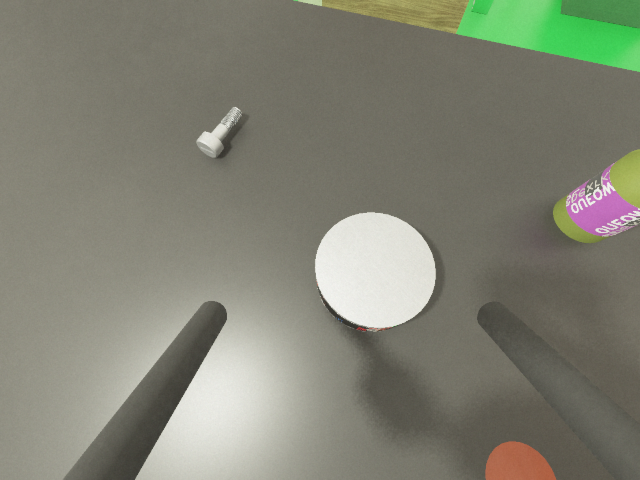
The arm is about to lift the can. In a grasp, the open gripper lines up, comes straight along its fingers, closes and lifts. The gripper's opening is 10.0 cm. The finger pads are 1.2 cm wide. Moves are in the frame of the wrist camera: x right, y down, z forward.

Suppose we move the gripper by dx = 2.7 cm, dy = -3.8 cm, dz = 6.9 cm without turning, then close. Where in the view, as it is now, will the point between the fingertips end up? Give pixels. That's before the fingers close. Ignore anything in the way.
(381, 227)

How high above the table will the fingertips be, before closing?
6.3 cm

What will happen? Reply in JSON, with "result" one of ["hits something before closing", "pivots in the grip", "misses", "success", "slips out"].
{"result": "misses"}

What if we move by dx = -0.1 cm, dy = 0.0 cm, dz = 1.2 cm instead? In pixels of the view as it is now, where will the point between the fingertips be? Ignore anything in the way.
(346, 306)

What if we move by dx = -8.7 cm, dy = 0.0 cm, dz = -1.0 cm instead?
(118, 320)

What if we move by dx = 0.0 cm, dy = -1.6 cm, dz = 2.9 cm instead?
(345, 266)

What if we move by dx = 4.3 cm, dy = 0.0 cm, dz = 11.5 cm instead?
(388, 276)
